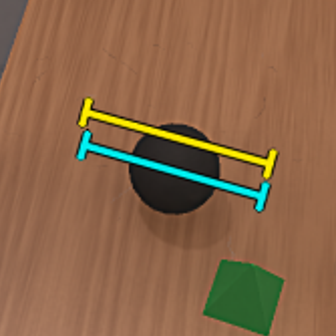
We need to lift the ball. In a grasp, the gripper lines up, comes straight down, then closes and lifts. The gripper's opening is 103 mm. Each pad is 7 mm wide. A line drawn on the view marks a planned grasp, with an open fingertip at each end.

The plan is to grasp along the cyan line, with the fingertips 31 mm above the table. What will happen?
It's held firmly, and lifts cleanly.
